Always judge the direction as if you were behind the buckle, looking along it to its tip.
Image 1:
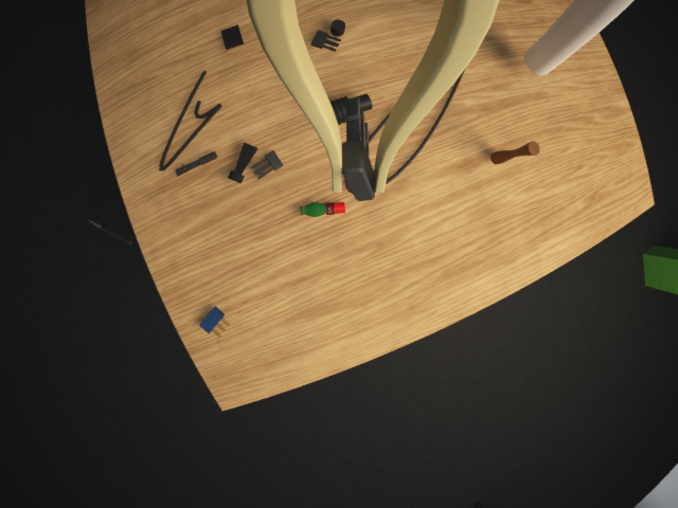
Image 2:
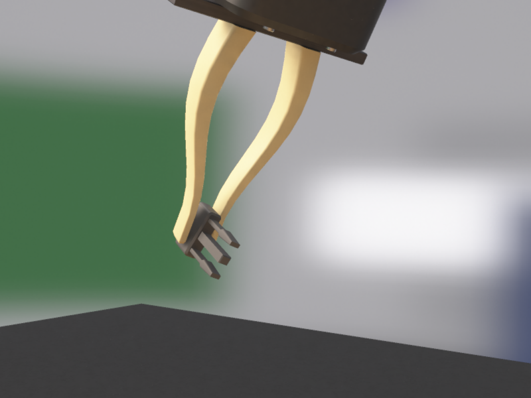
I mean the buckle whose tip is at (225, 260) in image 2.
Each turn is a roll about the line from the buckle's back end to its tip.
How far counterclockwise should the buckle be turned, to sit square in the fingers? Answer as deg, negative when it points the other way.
-15.7

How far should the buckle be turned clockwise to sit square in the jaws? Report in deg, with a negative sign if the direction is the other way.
+15.7
